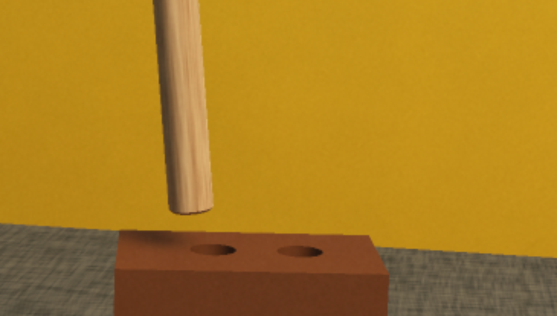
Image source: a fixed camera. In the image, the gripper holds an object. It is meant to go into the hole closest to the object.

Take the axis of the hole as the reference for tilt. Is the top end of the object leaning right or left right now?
Left
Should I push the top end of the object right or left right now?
Right
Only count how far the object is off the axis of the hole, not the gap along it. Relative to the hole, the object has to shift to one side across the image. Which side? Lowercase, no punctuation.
right
